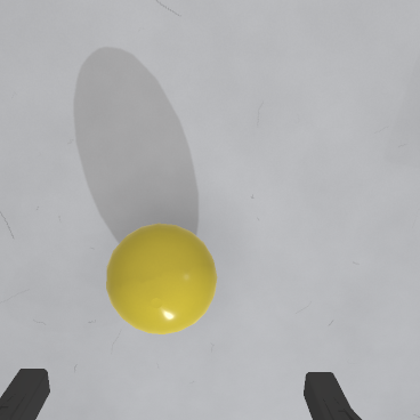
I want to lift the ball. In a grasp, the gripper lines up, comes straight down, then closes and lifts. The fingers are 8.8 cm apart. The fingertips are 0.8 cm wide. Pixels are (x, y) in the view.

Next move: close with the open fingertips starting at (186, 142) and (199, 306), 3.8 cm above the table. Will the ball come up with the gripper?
No
